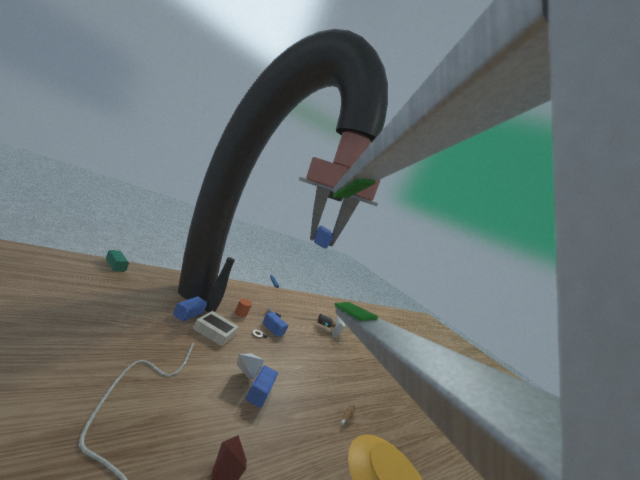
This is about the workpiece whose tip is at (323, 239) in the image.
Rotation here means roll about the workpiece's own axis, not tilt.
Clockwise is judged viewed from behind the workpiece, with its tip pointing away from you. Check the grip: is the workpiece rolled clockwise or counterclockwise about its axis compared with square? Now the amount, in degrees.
counterclockwise, 12°
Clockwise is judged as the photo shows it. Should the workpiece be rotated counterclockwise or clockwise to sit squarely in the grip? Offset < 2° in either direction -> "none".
counterclockwise
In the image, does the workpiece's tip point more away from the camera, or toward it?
toward
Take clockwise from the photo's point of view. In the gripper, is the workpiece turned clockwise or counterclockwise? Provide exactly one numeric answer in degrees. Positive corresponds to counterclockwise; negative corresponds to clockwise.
-12
